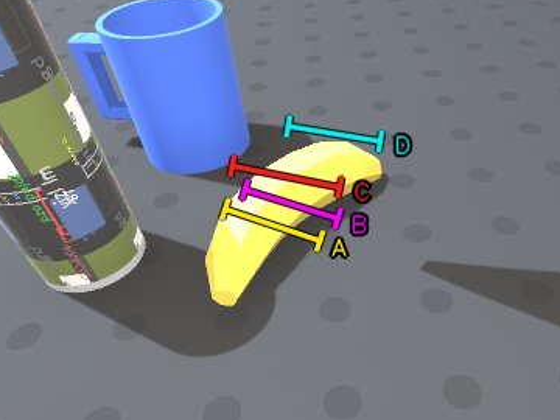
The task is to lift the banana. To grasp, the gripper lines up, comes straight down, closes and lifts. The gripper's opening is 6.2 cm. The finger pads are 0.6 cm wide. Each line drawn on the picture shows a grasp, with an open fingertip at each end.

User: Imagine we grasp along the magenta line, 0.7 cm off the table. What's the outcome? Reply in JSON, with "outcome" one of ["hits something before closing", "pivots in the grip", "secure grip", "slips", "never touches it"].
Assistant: {"outcome": "secure grip"}
